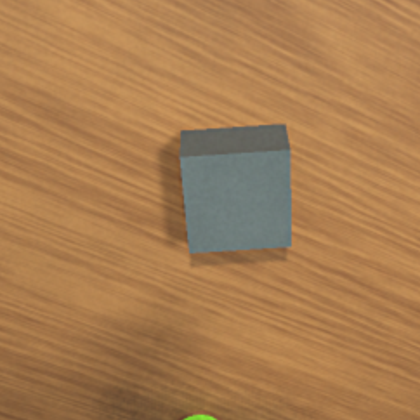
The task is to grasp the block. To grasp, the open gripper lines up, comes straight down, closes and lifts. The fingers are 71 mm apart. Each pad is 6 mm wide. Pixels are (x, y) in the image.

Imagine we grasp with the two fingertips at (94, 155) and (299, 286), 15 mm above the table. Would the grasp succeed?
No.
